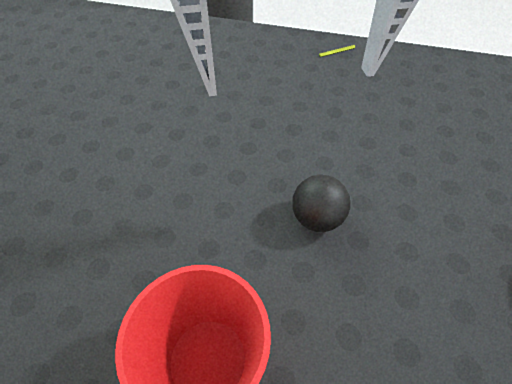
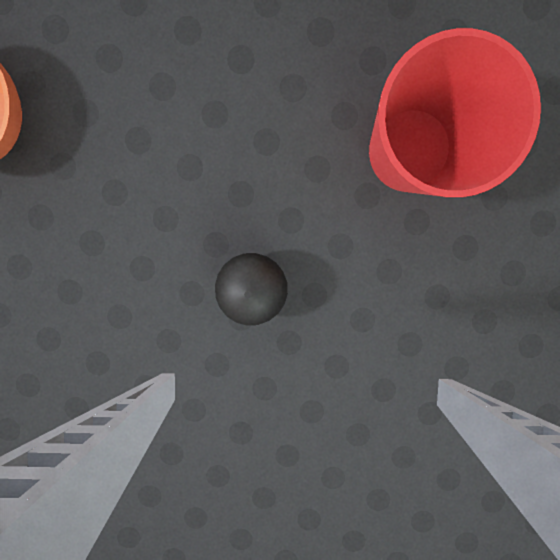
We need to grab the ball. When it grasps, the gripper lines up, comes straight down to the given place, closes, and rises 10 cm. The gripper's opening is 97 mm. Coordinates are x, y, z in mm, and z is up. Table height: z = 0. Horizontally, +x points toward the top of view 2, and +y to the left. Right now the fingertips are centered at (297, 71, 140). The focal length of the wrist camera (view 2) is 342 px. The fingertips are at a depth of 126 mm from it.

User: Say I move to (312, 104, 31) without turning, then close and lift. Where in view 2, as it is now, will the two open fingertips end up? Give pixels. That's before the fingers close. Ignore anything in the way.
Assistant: (176, 298) and (319, 301)

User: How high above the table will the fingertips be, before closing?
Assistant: 31 mm

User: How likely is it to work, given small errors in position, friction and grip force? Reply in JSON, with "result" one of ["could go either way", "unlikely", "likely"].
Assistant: {"result": "likely"}

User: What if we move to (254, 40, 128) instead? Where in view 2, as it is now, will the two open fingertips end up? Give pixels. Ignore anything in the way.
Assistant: (261, 473) and (494, 478)

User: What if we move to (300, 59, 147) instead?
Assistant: (204, 388) and (484, 394)
